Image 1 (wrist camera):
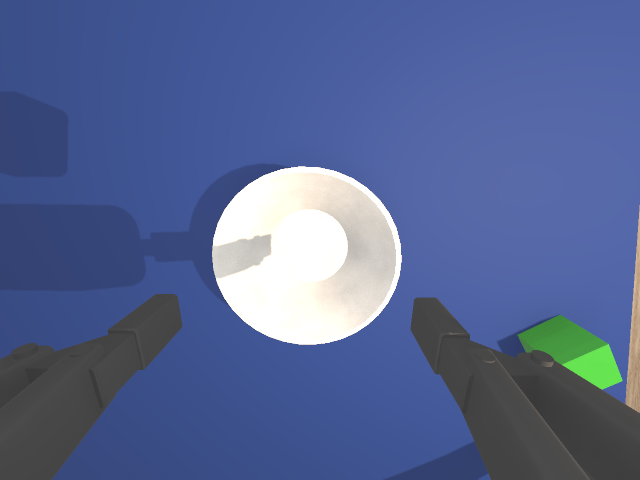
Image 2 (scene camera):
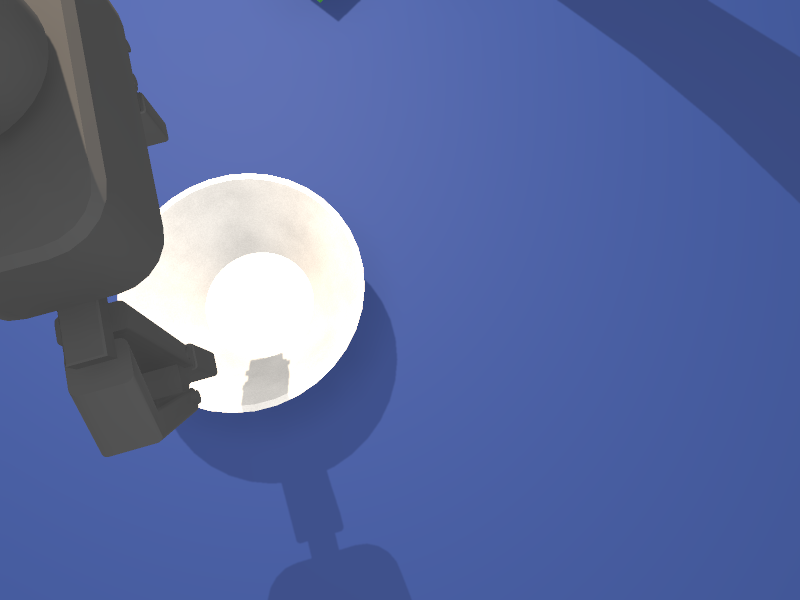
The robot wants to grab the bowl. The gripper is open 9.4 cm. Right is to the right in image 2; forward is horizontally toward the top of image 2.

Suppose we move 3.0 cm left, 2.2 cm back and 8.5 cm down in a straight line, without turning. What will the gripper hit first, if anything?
The bowl
